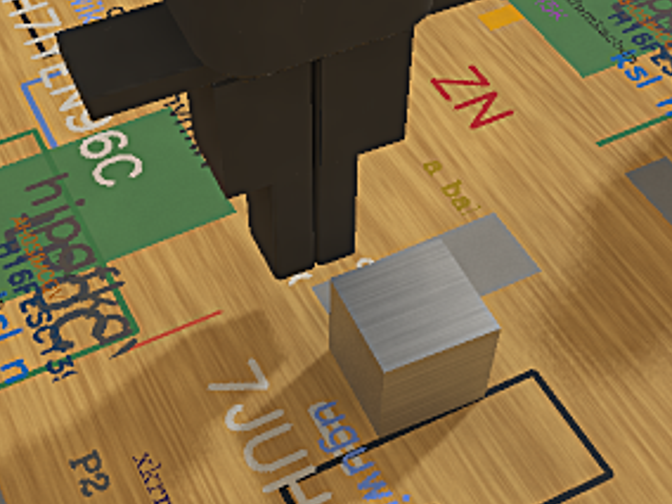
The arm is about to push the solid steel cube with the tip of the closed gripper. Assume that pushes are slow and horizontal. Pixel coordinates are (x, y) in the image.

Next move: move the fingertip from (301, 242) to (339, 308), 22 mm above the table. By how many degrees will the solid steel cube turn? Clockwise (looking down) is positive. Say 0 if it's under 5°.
-14

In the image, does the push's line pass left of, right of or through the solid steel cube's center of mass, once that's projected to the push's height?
Left of it

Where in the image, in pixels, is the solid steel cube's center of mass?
(409, 339)
